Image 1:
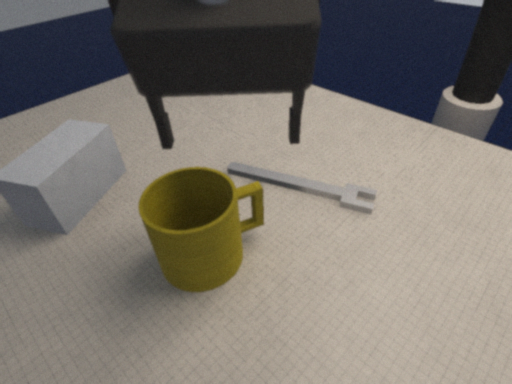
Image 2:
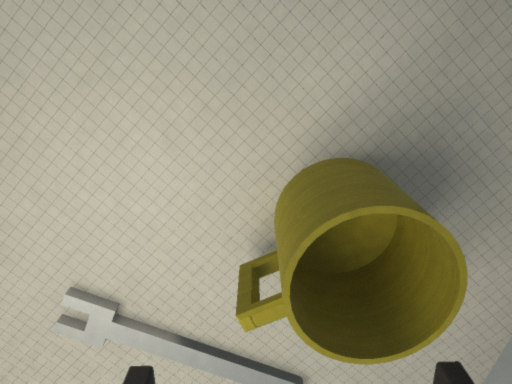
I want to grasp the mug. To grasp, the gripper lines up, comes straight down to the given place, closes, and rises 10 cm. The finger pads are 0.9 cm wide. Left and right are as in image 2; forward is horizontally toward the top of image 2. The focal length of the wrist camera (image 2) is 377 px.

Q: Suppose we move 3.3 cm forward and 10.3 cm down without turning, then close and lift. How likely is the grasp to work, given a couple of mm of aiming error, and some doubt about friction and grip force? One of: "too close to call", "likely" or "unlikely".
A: unlikely
